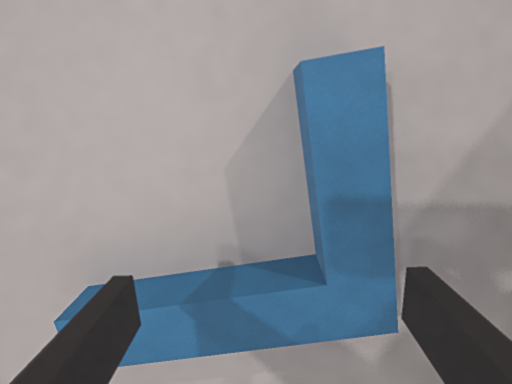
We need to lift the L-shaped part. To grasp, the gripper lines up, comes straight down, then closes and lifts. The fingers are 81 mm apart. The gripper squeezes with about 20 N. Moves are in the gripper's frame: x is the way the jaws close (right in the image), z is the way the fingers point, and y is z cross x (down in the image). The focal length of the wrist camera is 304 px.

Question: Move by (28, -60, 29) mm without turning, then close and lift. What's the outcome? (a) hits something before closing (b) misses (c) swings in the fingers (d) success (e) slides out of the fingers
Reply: d

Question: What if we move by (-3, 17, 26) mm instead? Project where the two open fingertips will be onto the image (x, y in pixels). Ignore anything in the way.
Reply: (161, 298) and (362, 293)

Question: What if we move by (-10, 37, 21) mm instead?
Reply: (146, 348) and (345, 343)

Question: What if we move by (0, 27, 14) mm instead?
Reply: (162, 338) and (379, 333)

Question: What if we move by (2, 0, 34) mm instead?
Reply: (175, 250) and (371, 243)

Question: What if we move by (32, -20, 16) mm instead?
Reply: (239, 218) and (484, 210)

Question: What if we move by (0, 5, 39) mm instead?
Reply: (174, 256) and (361, 250)
